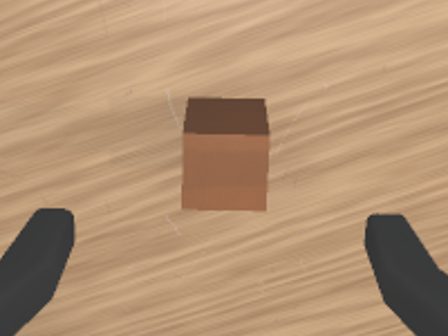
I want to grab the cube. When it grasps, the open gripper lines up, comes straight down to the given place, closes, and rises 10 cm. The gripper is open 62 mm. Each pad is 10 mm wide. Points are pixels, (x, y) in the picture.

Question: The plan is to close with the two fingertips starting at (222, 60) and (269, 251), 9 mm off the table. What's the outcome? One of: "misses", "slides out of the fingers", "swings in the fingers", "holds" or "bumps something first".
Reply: holds
